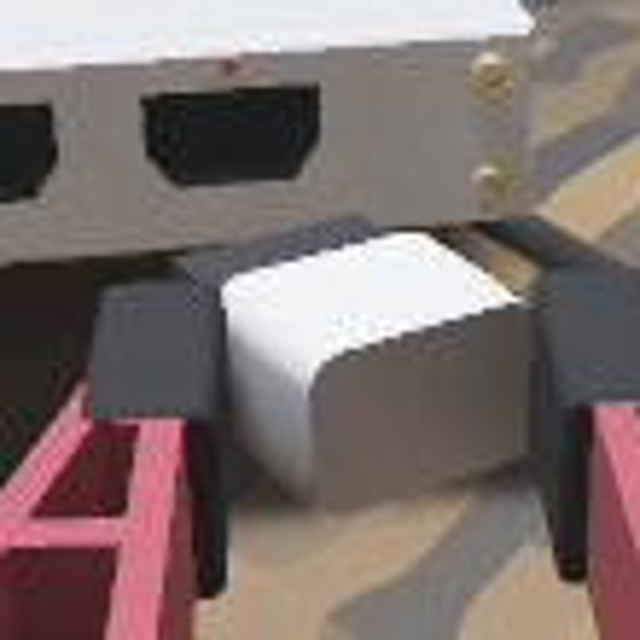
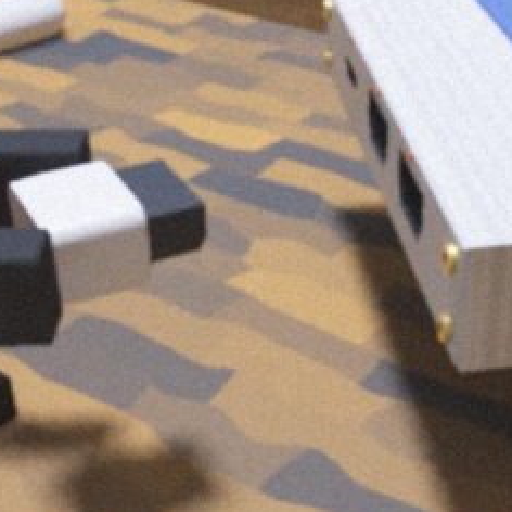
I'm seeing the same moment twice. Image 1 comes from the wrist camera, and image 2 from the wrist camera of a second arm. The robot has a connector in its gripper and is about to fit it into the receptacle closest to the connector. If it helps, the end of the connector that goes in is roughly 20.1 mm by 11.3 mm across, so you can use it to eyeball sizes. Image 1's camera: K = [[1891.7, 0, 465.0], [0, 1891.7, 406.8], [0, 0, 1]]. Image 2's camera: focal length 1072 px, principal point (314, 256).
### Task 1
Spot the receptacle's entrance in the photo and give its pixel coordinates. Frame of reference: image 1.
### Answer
(232, 137)
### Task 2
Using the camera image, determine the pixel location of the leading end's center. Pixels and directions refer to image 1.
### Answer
(268, 287)
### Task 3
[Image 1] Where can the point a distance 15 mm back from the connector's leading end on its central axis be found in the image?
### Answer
(344, 346)
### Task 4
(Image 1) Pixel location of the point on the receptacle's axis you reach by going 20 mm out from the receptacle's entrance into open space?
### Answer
(254, 205)
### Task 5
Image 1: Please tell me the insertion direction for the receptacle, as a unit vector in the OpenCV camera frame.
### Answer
[-0.22, -0.49, 0.84]
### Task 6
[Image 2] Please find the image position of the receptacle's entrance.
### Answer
(409, 197)
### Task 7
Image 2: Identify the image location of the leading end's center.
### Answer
(185, 206)
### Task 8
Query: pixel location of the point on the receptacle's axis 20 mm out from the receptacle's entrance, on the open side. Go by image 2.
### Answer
(306, 205)
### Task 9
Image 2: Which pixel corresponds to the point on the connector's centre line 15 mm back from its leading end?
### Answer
(108, 225)
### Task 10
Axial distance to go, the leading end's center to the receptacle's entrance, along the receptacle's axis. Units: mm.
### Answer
42.8 mm
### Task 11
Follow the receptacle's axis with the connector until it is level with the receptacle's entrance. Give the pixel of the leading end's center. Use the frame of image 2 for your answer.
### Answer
(408, 188)
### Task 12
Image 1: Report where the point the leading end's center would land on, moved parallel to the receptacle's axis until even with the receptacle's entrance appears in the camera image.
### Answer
(220, 128)
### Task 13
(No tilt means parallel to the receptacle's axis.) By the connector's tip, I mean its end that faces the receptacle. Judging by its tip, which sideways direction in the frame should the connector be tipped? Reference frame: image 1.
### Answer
Right
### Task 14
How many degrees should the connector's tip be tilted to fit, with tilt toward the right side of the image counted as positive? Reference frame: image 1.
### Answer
20°
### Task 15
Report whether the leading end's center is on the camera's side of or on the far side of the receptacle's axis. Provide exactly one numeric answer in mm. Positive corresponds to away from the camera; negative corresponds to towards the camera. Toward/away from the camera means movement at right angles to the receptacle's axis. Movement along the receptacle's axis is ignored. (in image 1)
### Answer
-1.5
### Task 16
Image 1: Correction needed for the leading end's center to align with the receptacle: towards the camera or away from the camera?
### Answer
away
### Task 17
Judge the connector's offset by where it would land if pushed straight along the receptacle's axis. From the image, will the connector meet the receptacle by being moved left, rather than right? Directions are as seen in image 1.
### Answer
No
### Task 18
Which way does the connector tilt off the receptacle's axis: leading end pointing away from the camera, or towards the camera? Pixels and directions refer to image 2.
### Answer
away
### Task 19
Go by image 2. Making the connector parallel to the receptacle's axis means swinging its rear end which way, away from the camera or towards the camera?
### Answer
away
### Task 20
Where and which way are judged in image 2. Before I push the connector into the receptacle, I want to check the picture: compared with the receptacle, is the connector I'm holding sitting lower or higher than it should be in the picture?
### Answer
higher
